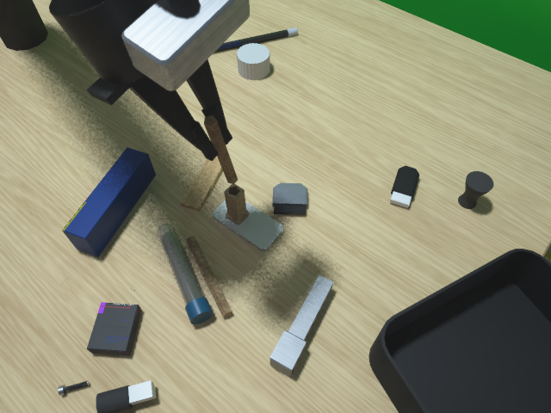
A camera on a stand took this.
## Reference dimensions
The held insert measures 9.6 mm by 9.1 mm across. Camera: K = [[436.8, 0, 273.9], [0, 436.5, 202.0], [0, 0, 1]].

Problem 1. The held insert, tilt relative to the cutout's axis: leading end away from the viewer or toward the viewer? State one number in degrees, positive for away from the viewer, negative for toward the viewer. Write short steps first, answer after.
Leading end at [232, 179]
50 mm back along its center line: [220, 148]
If it were straight, that would be at [227, 141]
The difference has a component of 5.7 px toward the viewer
At about 0.93 px/mm, that's 5.7 / 0.93 = 6.1 mm
Its upper end leans asin(6.1 / 50) = 7° that way, so its leading end points away from the viewer
So: 7
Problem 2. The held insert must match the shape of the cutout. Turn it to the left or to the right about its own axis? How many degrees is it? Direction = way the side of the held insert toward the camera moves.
Can't tell exactly from this view: probably between 8 degrees left and 21 degrees right. I'd look again from closer, or from another side.
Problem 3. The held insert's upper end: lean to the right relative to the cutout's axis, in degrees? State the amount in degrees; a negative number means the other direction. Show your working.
Leading end at [232, 179]
50 mm back along its center line: [220, 148]
If it were straight, that would be at [227, 141]
The difference has a component of 7.6 px to the left
At about 1.26 px/mm, that's 7.6 / 1.26 = 6.0 mm
Its upper end leans asin(6.0 / 50) = 7° that way, so its leading end points to the right
So: -7
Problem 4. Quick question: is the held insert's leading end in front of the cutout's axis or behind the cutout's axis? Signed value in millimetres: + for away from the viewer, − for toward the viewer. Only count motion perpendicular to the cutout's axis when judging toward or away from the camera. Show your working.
Leading end at [232, 179], cutout at [234, 190]
Gap along the axis ≈ 16.2 mm
Pushed straight in, it lands at [234, 190]
Its miss has a component of 0.3 px away from the viewer
Scale that way ≈ 0.87 px/mm
Offset = 0.3 / 0.87 = 0.3 mm
So: 0.3
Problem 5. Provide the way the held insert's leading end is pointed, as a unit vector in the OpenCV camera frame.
[0.10, 0.45, 0.89]
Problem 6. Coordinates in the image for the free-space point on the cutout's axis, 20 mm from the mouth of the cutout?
[232, 177]
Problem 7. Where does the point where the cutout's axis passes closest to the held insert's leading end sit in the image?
[232, 180]
